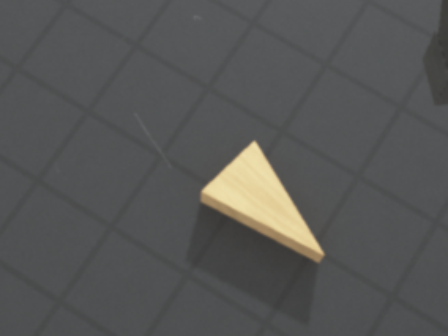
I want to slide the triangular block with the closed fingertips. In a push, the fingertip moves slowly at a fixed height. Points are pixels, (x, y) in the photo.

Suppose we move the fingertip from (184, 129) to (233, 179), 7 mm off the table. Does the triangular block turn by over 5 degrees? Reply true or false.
false
